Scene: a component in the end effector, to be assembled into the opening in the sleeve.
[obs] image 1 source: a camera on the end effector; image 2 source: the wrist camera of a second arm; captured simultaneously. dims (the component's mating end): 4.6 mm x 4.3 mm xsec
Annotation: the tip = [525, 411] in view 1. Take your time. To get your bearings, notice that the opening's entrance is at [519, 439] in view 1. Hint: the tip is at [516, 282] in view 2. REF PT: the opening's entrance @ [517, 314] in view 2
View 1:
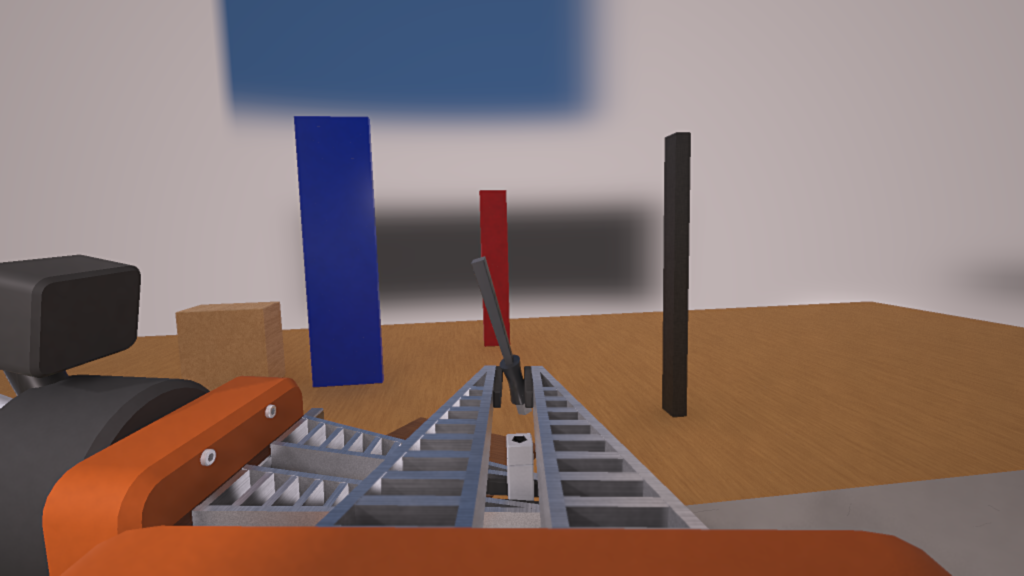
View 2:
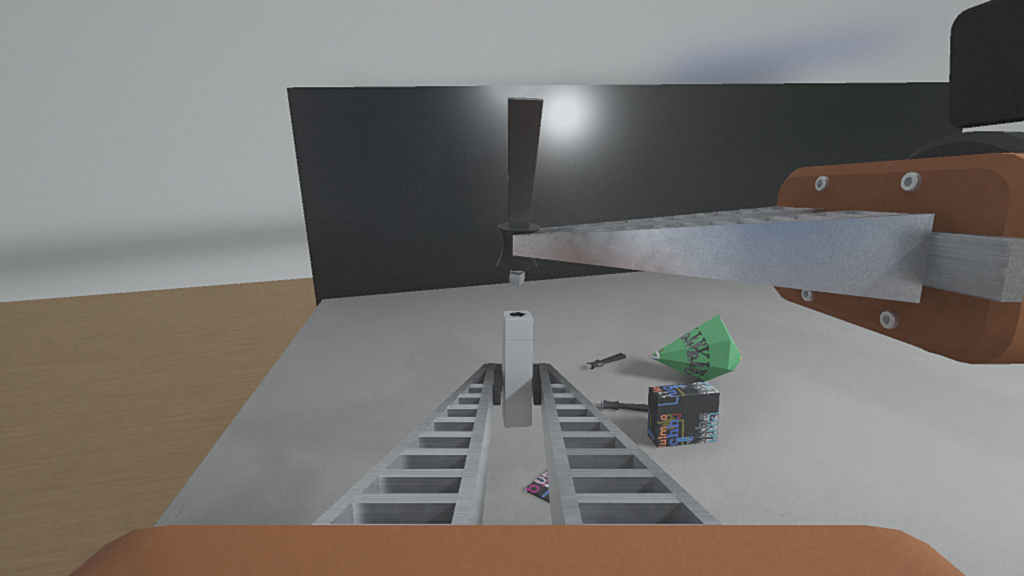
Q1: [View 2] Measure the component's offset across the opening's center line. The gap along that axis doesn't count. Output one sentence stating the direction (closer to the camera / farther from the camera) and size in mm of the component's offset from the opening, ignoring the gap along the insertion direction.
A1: The component is 2 mm farther from the camera.
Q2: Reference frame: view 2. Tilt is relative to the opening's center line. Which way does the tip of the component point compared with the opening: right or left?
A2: Left
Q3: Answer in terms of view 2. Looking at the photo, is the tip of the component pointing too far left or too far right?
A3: It's pointing too far left.
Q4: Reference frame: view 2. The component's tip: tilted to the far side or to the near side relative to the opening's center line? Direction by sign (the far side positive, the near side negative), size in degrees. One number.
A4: 14.9
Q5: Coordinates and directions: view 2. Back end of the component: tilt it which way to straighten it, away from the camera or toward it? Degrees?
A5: Away from the camera, 14.9°
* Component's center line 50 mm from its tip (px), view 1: [480, 267]
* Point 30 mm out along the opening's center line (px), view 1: [517, 351]
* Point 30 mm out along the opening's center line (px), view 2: [517, 214]
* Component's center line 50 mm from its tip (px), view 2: [524, 109]
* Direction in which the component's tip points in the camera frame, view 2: [-0.05, 0.89, 0.46]
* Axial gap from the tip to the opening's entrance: 9 mm
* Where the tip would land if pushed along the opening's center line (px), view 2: [516, 312]
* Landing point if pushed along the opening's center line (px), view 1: [525, 438]
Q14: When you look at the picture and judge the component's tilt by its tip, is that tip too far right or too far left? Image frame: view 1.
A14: The tip is too far right.
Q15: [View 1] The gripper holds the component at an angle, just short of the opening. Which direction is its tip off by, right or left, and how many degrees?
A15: Right, 15.1 degrees
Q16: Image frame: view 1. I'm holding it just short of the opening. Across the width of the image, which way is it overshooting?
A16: To the right.
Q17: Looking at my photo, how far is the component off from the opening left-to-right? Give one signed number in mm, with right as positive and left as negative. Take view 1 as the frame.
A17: +2 mm
